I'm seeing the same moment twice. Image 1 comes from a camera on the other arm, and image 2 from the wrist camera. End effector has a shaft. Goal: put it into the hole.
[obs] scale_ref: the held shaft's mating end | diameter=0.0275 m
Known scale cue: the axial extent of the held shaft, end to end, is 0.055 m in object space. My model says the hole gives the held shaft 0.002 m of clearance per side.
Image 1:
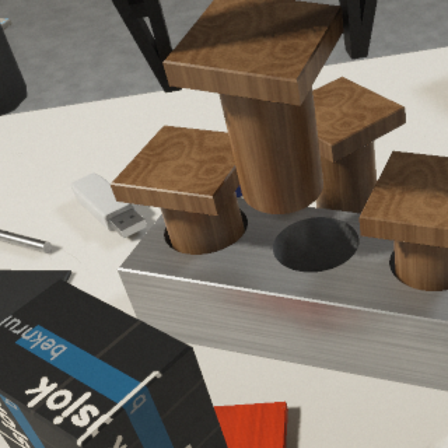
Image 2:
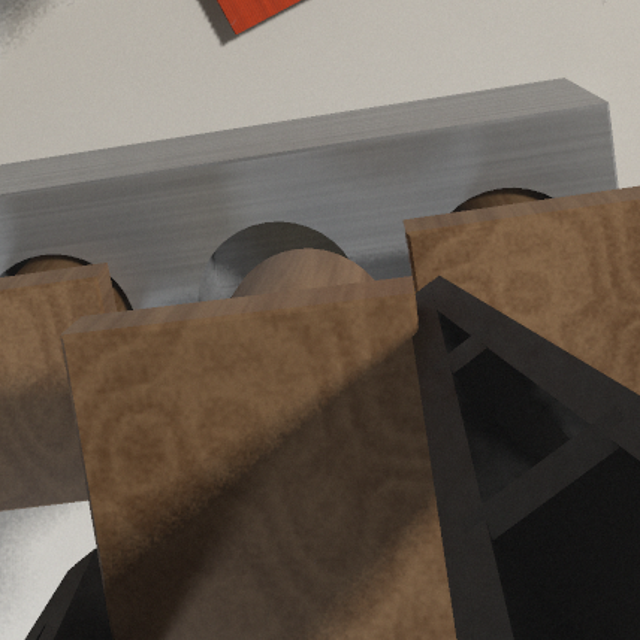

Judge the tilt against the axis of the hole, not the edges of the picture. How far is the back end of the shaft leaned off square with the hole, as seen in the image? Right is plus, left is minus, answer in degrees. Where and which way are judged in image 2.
-4.6°
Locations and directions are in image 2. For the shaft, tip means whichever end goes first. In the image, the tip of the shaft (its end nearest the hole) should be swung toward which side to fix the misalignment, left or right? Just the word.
left
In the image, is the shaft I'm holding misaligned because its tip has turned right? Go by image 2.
Yes
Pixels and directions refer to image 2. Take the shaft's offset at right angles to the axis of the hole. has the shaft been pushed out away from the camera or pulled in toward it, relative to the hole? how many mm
pulled in toward the camera, 6 mm
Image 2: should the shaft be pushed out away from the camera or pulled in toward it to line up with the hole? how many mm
pushed out away from the camera, 6 mm
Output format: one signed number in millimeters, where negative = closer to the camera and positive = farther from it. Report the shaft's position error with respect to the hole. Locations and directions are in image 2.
-6
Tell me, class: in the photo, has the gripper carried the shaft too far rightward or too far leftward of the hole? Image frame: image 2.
It has carried it too far rightward.
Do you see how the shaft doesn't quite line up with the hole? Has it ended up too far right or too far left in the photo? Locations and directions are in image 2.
It's ended up too far right.
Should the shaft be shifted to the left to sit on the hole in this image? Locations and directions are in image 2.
Yes
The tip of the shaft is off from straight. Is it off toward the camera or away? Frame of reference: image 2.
away
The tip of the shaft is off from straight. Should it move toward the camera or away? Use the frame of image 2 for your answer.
toward
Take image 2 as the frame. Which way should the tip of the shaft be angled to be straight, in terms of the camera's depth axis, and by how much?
Toward the camera, 4.5°
